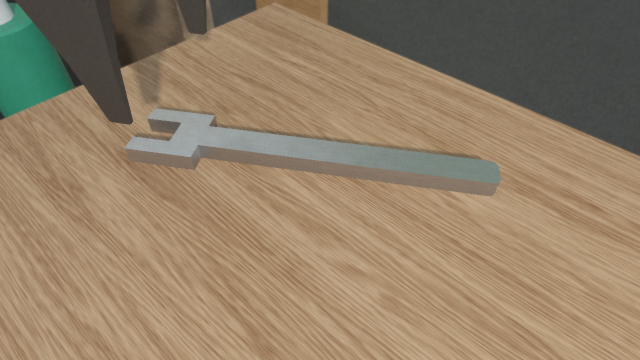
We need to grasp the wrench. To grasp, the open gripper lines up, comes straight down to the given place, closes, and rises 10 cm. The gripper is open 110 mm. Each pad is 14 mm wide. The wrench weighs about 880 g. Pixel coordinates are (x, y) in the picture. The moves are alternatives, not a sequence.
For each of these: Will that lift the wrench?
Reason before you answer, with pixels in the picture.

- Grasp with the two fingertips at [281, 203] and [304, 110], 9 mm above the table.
Way in: clear.
The fingers overlap it by 5 mm from their tips.
Width at the pads: 24 mm
Once gripped, the pads press on it head-on.
Weight: about 880 g
Center of mass: [294, 153], 0 mm horizontally from the middle of where it's gripped
The pads can hold that.
Answer: Yes

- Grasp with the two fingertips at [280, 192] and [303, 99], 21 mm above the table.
Way in: clear.
Between the pads: nothing. They close 6 mm short of it.
Answer: No

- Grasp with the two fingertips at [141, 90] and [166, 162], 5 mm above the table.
Way in: a finger hits the wrench at [169, 154].
Answer: No
